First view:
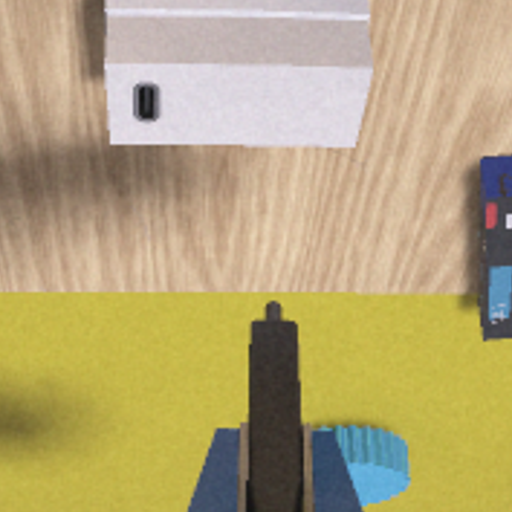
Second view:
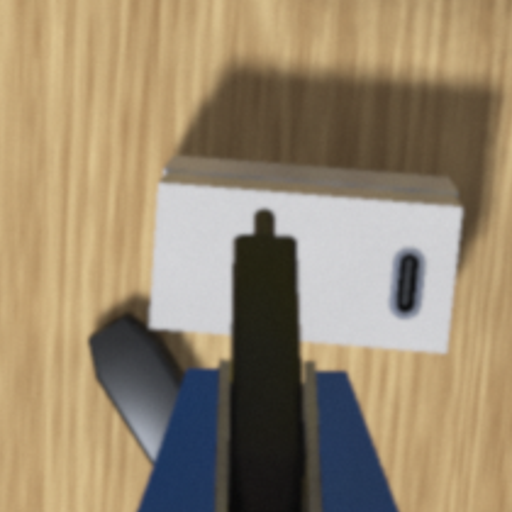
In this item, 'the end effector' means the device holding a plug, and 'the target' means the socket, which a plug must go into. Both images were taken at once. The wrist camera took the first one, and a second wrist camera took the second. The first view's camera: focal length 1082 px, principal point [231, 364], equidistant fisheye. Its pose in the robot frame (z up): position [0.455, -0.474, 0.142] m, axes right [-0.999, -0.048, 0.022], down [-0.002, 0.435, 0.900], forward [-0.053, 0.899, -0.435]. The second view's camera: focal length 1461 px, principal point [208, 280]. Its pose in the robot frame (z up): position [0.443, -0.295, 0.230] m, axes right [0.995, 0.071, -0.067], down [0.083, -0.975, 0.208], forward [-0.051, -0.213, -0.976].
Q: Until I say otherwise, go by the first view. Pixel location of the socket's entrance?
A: [146, 102]
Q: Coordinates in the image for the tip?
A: [272, 321]
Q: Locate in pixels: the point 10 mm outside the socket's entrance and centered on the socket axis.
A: [145, 151]
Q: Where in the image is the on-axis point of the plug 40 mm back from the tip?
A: [274, 505]
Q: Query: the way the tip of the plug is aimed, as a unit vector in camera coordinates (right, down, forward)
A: [0.03, -0.62, 0.79]
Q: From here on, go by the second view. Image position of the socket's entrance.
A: [407, 283]
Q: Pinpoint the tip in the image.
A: [263, 236]
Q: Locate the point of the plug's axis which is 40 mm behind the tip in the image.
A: [265, 486]
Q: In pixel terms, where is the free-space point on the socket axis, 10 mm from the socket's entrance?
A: [412, 299]
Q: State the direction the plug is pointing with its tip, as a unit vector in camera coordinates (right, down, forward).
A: [0.03, -0.62, 0.79]
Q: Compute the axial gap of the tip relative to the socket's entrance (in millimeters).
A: 34.5 mm
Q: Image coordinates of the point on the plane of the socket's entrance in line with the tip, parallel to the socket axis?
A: [271, 192]
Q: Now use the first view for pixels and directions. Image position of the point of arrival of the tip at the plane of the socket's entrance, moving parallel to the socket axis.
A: [264, 145]
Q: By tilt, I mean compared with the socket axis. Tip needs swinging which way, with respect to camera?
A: Toward the camera.
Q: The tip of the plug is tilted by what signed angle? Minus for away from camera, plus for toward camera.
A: -26°
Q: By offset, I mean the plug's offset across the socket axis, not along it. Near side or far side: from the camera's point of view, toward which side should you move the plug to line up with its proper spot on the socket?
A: Near side
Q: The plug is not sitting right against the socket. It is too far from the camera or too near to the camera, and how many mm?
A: Too far from the camera, by 12.1 mm.
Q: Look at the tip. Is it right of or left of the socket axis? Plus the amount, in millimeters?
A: right, 19.6 mm
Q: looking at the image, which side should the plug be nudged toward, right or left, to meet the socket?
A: left
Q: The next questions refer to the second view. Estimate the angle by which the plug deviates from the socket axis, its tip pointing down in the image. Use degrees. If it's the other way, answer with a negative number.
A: -26
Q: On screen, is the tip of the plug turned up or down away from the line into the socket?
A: up
